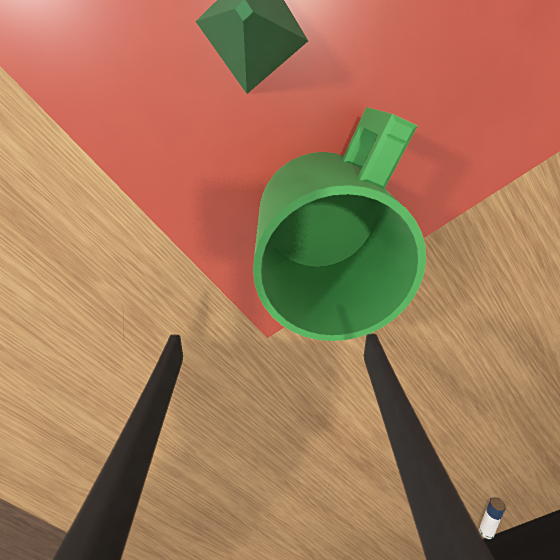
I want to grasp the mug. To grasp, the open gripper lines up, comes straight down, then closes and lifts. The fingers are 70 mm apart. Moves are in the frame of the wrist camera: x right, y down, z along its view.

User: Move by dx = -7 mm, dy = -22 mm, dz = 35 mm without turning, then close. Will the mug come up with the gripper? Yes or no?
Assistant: Yes
